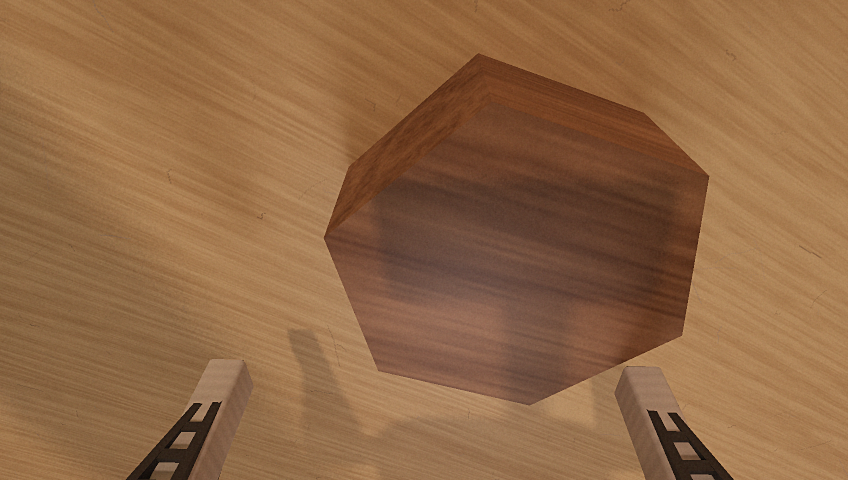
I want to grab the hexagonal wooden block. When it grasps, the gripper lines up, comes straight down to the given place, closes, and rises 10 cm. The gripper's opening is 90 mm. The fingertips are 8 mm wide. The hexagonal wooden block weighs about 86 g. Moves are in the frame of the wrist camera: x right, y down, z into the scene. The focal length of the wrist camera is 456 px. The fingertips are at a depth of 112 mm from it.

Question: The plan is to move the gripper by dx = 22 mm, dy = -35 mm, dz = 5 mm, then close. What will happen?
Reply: It's held firmly, and lifts cleanly.
